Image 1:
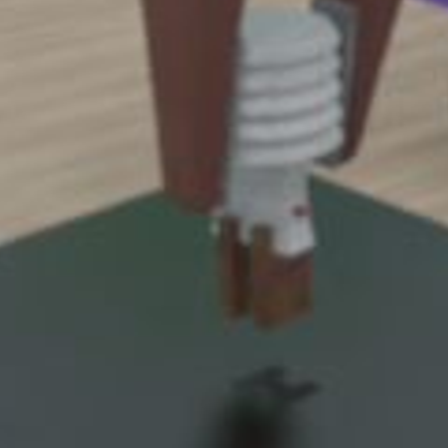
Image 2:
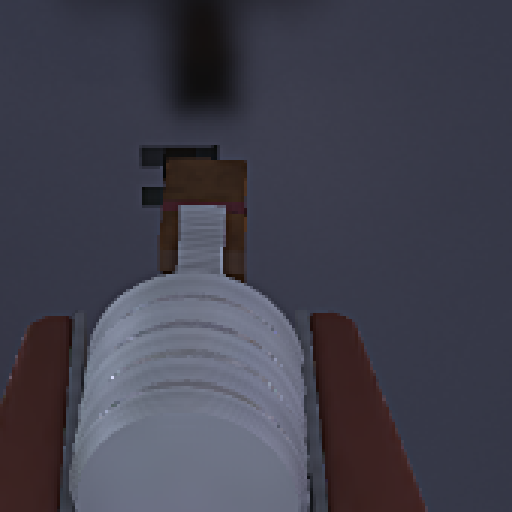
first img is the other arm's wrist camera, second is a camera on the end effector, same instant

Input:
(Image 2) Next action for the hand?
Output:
Tilt the grasped piece's tail end 3° to the right and 6° away from the viewer, pivoting on its leading end. Move the grasped piece 0.0027 m to the left and 0.0050 m away from the viewer. Then slide it straight in.
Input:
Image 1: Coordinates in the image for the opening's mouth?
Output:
[276, 386]
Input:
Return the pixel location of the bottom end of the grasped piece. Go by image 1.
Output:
[265, 313]
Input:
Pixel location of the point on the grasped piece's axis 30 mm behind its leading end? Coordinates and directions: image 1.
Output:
[255, 73]
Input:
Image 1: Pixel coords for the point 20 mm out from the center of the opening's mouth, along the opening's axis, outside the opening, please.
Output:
[289, 234]
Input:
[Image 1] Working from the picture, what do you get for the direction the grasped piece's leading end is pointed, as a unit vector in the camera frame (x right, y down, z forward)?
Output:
[0.09, 0.90, 0.42]
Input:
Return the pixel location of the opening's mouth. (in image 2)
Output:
[179, 176]
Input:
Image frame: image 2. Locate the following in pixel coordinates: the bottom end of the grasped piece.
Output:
[206, 190]
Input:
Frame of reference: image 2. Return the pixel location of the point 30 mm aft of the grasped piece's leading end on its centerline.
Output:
[191, 449]
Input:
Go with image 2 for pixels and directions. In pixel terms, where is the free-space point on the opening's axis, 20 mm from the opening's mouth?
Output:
[177, 339]
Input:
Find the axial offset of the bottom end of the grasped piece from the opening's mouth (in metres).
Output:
0.0071 m
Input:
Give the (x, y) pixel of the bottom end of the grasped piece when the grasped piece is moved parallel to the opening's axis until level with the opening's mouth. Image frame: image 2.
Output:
[206, 138]
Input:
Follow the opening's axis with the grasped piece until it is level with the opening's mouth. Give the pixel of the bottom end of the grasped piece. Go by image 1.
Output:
[262, 364]
